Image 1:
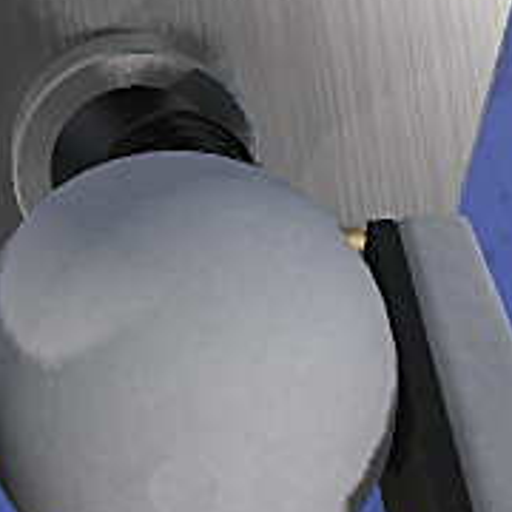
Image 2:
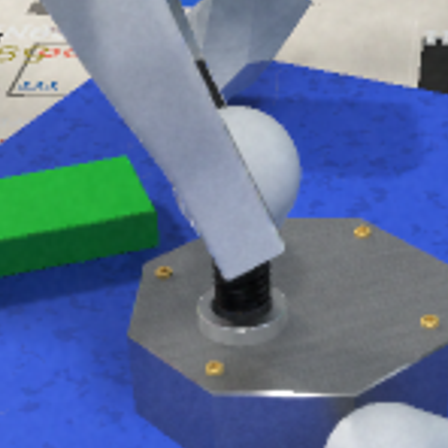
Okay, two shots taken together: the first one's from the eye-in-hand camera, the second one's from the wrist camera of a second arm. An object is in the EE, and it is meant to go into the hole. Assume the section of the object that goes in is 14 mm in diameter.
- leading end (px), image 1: (179,181)
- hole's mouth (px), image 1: (138,170)
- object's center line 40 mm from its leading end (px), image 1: (181,436)
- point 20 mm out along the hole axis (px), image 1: (159,273)
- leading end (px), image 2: (243,302)
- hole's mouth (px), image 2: (242,304)
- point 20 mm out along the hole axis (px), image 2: (239,230)
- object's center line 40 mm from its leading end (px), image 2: (233,137)
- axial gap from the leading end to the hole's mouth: 2.6 mm
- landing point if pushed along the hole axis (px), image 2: (244,311)
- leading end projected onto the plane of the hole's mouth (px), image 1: (176,170)

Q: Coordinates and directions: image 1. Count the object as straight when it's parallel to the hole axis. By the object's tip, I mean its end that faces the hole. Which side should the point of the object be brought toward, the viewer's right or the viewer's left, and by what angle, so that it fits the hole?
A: The viewer's left, 6°

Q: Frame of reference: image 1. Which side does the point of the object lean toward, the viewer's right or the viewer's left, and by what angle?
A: The viewer's right, 6°

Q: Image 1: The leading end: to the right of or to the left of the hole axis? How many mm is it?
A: right, 3.2 mm

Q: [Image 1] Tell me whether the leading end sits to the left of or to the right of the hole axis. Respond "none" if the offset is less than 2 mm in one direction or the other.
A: right

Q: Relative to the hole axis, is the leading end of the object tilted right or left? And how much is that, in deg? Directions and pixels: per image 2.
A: right, 1 degree
